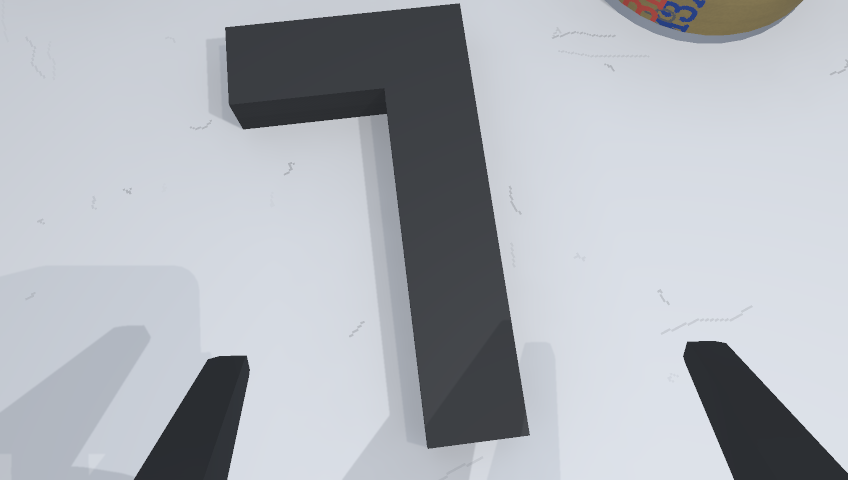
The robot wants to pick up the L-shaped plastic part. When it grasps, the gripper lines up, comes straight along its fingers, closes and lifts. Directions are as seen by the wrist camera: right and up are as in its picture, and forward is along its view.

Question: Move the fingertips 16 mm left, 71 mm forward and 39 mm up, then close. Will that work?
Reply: Yes.

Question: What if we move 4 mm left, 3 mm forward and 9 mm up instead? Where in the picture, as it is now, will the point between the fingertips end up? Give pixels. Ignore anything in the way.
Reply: (447, 308)
